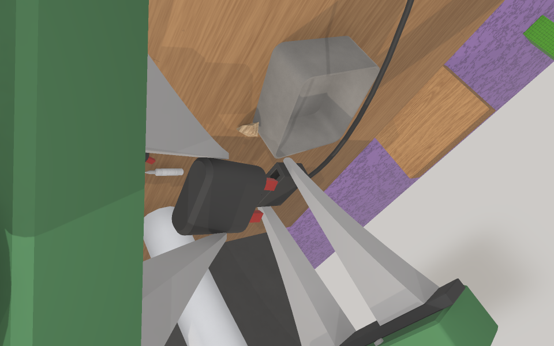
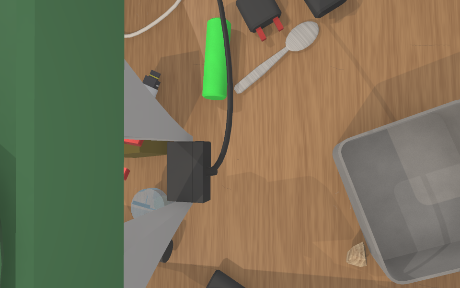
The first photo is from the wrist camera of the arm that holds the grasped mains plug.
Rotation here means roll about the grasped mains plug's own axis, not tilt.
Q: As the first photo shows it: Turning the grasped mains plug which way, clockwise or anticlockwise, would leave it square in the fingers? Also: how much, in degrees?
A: Anticlockwise, 24.8°
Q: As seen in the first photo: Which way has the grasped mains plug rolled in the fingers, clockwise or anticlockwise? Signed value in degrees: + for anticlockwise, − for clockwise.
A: -24.8
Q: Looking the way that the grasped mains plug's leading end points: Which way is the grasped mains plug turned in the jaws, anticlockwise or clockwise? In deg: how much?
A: Clockwise, 24.8°
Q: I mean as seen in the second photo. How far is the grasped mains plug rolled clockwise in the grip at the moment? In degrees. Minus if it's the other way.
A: -24.8
